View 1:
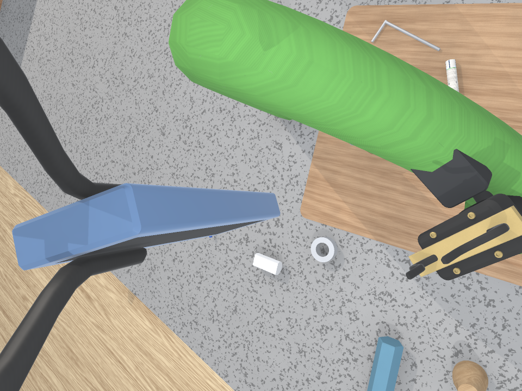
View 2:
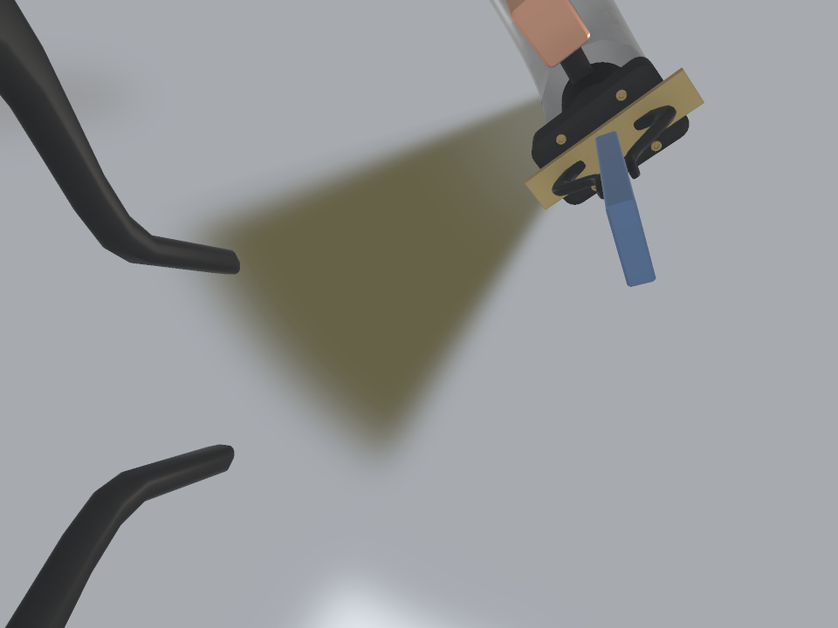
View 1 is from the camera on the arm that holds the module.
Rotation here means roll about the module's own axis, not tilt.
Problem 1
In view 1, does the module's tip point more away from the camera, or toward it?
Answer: Away

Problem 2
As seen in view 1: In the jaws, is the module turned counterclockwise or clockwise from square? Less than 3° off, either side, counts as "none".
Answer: Counterclockwise
